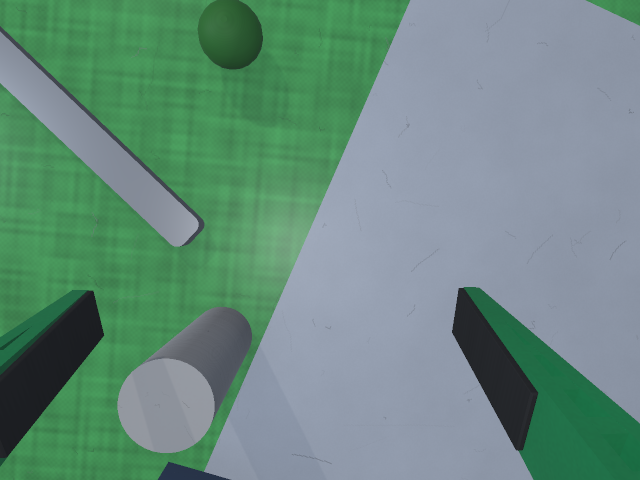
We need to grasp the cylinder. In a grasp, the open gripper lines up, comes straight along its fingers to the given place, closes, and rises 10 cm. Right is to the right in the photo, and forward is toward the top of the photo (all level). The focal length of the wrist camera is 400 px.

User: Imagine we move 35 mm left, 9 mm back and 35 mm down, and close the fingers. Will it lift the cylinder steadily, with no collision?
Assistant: No.

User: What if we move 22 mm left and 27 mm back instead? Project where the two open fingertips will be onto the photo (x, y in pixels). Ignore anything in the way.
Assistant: (24, 405) and (378, 400)
